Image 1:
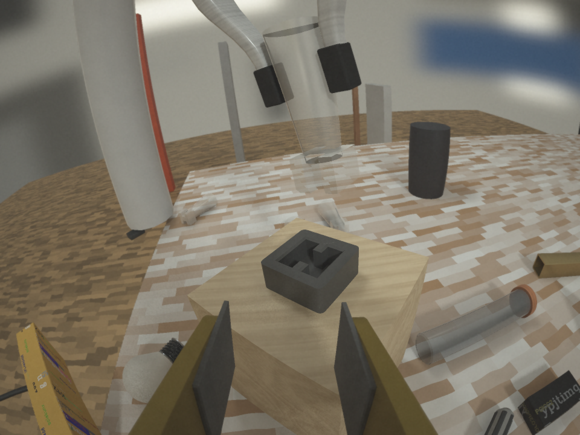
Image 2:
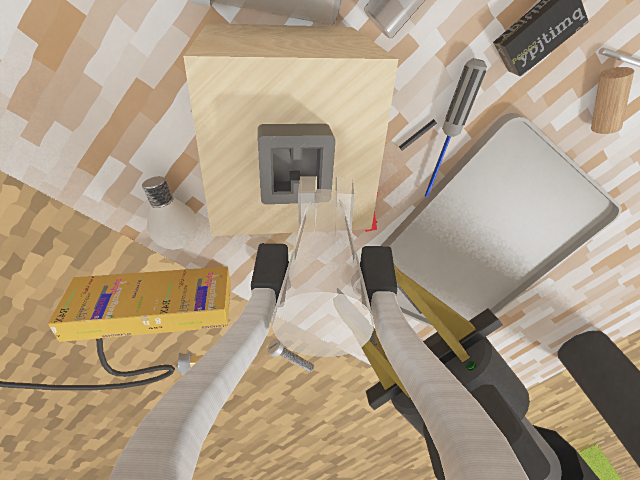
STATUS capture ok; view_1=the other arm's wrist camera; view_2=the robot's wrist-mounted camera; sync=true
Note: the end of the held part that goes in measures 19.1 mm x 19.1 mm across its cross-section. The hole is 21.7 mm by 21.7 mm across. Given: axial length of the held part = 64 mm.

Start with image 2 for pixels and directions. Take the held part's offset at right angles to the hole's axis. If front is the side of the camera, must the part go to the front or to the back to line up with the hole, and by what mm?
To the back, 4 mm.

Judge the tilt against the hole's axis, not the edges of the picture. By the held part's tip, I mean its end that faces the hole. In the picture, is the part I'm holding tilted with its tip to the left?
No

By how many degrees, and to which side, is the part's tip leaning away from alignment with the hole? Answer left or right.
9.1 degrees, right

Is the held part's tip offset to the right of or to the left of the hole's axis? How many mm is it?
9 mm right

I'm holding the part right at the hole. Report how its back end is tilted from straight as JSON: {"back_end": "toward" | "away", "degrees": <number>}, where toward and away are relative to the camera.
{"back_end": "toward", "degrees": 3.1}

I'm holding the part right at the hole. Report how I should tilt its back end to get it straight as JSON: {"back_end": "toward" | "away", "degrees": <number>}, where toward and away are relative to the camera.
{"back_end": "away", "degrees": 3.1}
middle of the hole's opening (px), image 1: (310, 255)
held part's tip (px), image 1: (329, 185)
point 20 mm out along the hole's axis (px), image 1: (307, 217)
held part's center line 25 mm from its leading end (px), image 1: (317, 124)
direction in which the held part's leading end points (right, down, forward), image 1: [0.22, 0.90, 0.37]
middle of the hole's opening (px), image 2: (296, 171)
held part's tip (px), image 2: (325, 197)
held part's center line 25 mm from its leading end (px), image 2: (324, 234)
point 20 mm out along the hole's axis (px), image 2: (301, 193)
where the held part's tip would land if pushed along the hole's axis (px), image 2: (314, 159)
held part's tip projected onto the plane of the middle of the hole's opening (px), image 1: (332, 253)

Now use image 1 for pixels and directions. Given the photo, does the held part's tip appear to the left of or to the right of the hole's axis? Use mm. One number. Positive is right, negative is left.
+10

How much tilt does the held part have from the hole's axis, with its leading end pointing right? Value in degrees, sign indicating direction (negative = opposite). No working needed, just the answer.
+7.3

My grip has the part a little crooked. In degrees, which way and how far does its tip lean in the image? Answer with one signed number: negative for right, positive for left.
-7.3°
